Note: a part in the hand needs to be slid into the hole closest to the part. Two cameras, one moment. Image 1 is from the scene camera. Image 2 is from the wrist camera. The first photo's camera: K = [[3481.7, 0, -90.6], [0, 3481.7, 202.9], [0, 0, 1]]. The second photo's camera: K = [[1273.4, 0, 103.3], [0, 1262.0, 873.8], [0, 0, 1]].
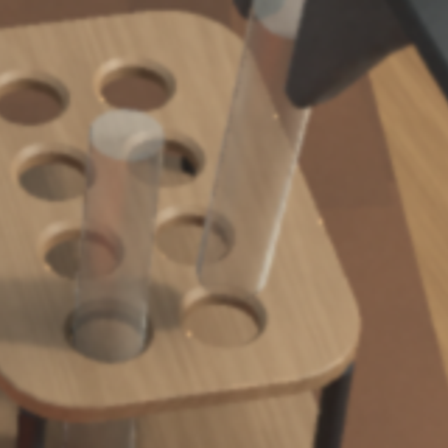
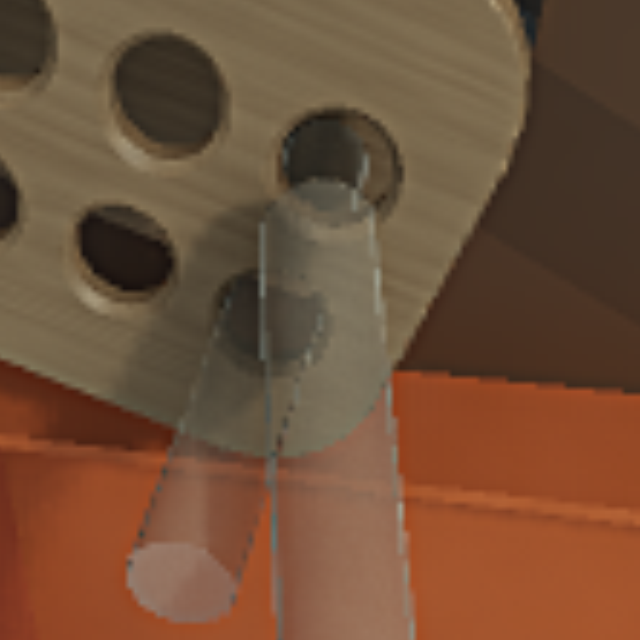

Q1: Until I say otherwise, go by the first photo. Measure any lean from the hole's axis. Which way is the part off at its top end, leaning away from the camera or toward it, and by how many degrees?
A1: Toward the camera, 16°
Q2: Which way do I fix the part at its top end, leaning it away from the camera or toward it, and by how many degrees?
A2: Away from the camera, 16°
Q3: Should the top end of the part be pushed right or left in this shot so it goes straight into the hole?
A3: Left.
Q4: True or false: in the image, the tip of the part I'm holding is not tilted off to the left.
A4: False
